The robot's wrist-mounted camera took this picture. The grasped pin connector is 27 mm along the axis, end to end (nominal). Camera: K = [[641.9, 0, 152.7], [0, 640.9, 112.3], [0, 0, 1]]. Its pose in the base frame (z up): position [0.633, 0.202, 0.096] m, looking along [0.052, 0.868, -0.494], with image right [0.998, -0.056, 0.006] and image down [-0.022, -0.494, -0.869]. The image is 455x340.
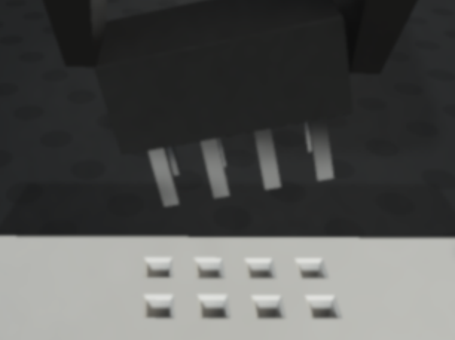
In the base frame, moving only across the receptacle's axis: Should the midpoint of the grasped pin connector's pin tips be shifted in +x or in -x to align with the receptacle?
-x

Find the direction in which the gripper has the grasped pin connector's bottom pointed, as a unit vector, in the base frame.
[0.24, -0.02, -0.97]

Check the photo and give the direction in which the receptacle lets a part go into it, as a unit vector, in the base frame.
[0.00, 0.00, -1.00]

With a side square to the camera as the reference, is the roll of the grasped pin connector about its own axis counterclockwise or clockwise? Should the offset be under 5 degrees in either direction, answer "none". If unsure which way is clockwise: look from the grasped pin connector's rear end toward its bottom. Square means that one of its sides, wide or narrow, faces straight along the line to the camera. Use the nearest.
none

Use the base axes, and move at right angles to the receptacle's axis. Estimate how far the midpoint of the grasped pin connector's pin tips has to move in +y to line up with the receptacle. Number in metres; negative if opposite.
-0.014

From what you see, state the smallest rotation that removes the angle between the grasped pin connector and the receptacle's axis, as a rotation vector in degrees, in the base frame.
[1, 14, 0]

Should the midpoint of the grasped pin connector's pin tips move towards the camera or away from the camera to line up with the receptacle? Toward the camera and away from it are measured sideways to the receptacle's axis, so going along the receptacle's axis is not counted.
towards

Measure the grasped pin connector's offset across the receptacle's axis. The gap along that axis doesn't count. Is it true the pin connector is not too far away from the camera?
No

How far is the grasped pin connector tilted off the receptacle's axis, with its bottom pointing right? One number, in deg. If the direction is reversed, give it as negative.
14
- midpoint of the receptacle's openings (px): x=237, y=286
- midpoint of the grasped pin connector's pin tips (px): x=244, y=173
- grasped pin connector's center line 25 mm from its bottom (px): x=215, y=33
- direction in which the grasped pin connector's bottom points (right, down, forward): [0.24, 0.85, 0.47]
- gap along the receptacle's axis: 0.011 m
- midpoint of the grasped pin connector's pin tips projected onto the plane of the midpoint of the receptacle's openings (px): x=239, y=226
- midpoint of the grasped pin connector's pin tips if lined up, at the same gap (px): x=243, y=230
